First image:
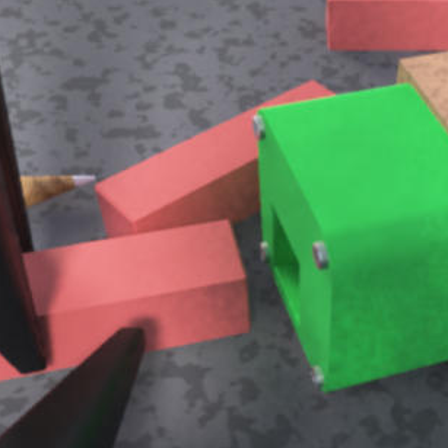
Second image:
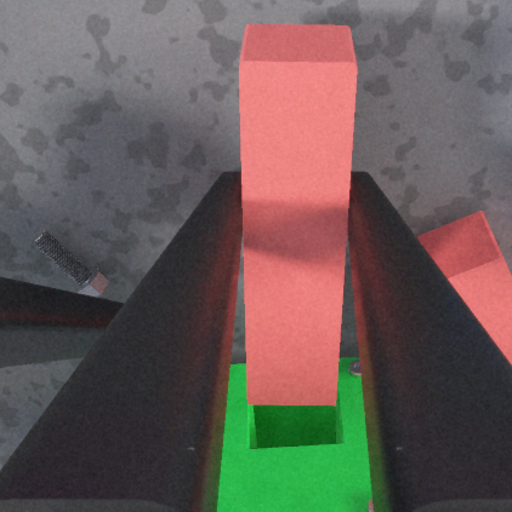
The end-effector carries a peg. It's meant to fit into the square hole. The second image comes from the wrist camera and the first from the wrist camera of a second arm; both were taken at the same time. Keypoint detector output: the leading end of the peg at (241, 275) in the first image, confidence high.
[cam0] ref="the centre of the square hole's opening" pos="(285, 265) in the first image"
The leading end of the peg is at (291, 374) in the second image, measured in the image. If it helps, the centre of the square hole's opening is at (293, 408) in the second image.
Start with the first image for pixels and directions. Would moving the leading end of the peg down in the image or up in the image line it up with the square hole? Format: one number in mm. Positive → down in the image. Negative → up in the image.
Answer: -0.1
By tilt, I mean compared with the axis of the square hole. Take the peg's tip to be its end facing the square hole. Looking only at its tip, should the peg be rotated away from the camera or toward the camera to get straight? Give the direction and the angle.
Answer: Away from the camera, 2°
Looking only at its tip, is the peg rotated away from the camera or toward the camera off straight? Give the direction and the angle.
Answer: Toward the camera, 2°
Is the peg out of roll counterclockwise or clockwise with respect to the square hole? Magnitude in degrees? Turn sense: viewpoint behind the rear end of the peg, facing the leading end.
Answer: clockwise, 2°
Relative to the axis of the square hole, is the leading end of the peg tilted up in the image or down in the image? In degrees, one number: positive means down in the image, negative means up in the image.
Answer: 2
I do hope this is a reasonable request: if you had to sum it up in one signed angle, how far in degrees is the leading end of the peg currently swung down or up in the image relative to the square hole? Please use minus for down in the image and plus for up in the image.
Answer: -2°
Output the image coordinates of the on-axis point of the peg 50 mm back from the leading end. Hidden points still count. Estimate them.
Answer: (50, 310)
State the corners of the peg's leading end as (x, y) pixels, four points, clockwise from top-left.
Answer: (231, 222), (247, 277), (251, 327), (236, 274)
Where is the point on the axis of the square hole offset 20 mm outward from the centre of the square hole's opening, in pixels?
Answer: (213, 281)
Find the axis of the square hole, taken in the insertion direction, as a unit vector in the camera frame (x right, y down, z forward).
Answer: [0.95, -0.24, 0.22]
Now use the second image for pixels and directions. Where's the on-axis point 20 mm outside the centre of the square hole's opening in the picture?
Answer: (290, 353)
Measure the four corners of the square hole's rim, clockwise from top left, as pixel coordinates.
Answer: (250, 378), (334, 373), (342, 441), (248, 447)
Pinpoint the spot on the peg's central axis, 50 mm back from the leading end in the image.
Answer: (294, 213)
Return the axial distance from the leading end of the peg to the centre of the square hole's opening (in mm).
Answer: 12.4 mm
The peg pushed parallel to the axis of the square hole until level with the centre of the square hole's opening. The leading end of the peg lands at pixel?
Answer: (293, 408)
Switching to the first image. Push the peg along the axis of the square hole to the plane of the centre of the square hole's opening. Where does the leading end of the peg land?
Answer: (285, 265)
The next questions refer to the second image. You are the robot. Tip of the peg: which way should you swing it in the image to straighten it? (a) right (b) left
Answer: a
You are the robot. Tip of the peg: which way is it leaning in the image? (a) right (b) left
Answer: b
